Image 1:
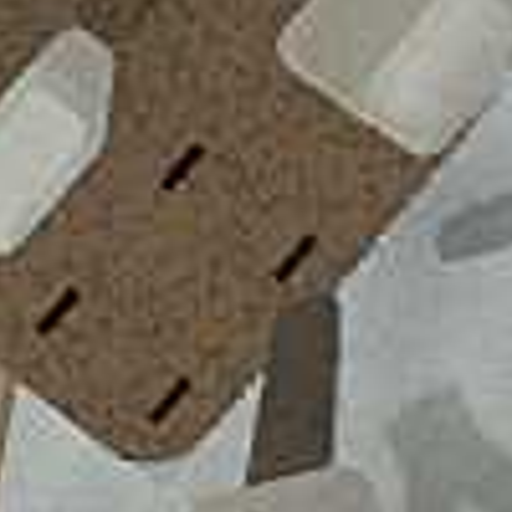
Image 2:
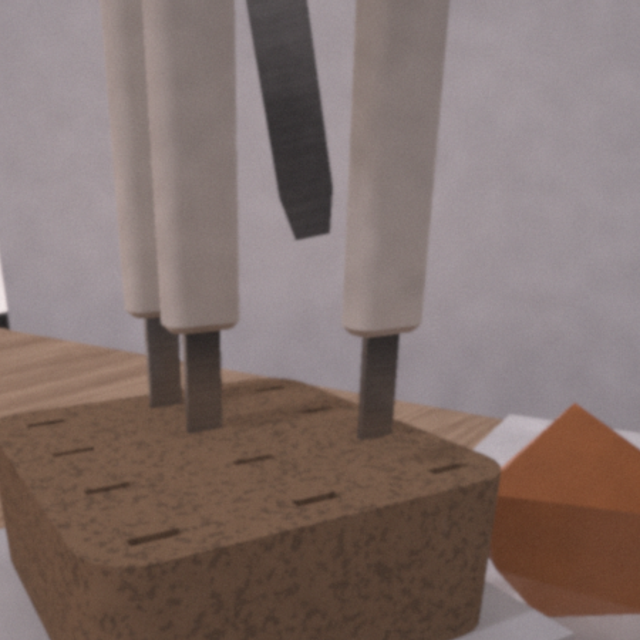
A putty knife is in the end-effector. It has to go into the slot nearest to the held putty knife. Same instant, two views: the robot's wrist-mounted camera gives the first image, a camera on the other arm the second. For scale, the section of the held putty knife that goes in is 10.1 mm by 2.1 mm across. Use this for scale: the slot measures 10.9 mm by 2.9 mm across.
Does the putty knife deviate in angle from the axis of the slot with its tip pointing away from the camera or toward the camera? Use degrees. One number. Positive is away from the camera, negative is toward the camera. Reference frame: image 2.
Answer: 3
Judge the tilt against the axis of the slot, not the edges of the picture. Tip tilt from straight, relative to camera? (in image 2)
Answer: 3° away from the camera.
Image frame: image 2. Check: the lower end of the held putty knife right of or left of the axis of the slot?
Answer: Left
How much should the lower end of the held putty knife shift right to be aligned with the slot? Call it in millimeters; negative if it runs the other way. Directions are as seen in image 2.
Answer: 2.2
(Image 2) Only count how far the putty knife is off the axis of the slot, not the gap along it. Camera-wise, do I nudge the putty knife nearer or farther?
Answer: nearer
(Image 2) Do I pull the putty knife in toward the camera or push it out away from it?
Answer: Pull it in toward the camera, 6.3 mm.
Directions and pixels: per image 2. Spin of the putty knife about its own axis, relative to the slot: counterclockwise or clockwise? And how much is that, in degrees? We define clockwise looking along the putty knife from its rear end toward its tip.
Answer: Clockwise, 31°
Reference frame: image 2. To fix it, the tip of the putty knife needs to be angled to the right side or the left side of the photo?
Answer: It needs to be angled to the left side.
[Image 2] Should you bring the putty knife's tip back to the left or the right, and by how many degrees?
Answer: The left, 11°
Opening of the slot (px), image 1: (295, 259)
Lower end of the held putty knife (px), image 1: (310, 299)
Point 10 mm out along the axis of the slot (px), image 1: (301, 270)
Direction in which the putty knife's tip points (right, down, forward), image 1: [0.15, -0.09, 0.98]
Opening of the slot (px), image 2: (316, 499)
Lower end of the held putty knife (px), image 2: (312, 236)
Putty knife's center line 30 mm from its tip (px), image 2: (285, 57)
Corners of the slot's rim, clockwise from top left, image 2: (290, 501), (333, 491), (341, 496), (298, 506)
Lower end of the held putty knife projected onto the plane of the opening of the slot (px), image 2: (306, 487)
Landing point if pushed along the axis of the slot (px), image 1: (274, 231)
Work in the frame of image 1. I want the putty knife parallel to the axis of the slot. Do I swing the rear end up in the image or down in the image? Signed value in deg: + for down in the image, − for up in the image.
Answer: -6
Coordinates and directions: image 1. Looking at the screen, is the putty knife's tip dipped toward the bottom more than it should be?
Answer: No
